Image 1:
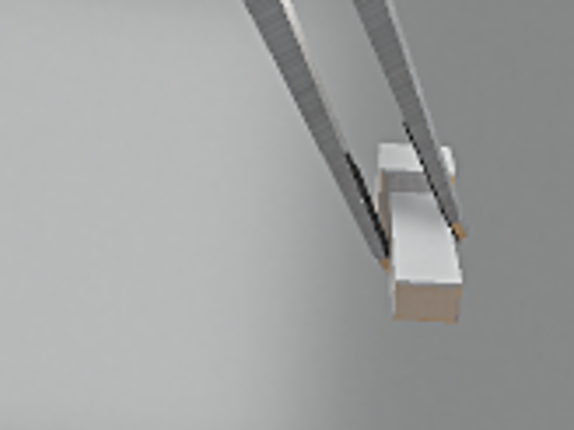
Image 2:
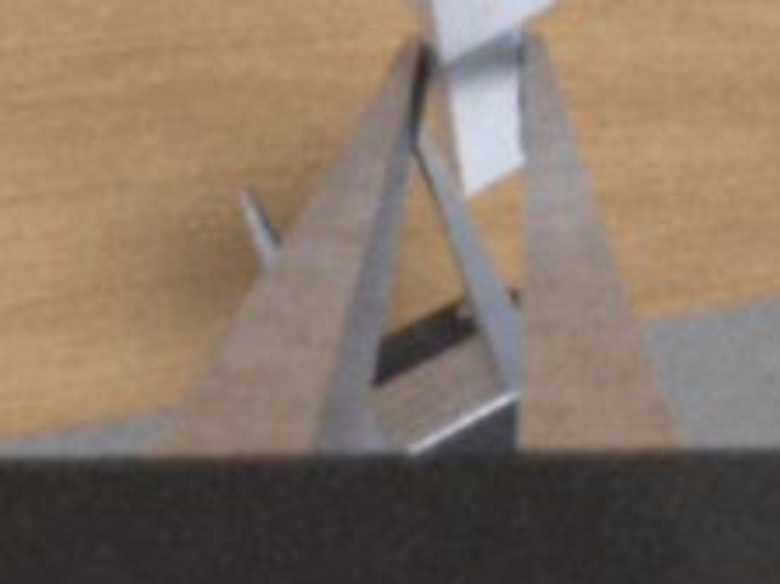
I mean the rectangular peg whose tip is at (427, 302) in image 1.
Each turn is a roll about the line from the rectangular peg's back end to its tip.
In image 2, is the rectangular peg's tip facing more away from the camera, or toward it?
Away

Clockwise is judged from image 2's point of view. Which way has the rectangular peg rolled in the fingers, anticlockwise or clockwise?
Anticlockwise

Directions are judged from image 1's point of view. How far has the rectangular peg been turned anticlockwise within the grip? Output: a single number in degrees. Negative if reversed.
-31

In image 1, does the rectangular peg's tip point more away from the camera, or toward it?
Toward
